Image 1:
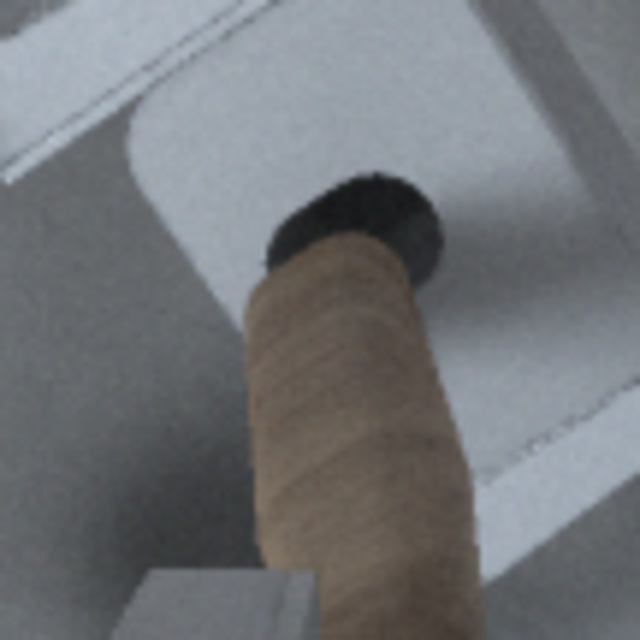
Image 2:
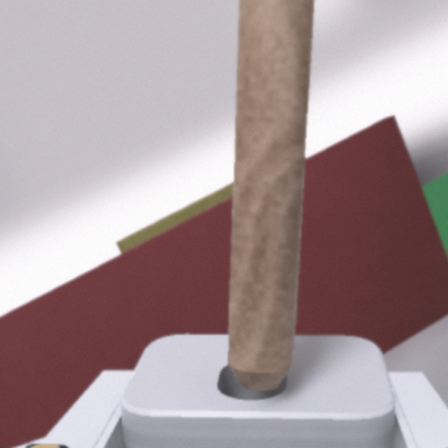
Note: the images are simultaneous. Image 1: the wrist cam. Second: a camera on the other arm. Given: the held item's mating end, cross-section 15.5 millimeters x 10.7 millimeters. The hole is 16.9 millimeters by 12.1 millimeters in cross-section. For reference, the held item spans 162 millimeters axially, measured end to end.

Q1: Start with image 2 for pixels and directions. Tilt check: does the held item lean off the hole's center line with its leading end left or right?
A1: left

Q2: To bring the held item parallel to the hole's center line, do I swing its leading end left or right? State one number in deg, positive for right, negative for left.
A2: 3

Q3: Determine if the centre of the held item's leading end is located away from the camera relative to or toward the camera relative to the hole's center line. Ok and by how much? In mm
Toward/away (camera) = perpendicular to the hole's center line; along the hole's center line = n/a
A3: toward, 4.2 mm

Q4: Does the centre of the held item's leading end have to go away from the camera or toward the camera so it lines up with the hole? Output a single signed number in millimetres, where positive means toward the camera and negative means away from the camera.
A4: -4.2

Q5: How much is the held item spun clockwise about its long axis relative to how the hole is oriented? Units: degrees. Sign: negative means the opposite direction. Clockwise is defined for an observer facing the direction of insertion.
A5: 2

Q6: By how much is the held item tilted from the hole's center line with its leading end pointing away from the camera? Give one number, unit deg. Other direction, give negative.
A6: -7

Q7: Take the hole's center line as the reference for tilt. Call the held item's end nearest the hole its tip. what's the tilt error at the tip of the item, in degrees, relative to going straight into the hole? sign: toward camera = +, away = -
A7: +7°

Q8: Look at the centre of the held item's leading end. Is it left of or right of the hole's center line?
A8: right

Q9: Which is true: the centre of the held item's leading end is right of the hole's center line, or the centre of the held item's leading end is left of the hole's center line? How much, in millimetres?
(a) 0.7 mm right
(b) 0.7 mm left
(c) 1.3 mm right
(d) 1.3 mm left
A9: c

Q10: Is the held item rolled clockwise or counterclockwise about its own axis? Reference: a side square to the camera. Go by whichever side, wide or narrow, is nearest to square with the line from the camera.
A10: clockwise
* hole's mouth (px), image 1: (354, 253)
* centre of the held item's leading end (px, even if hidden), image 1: (324, 295)
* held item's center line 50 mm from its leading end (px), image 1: (355, 458)
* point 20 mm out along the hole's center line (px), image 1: (336, 314)
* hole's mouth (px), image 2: (252, 378)
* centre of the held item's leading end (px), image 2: (260, 381)
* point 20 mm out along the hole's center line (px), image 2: (250, 268)
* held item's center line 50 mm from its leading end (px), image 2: (274, 63)
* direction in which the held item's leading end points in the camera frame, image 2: [-0.04, 0.96, 0.27]
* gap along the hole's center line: 1.4 mm
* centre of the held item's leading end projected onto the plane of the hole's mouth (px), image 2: (260, 389)
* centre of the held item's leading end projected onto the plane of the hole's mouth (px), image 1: (325, 291)
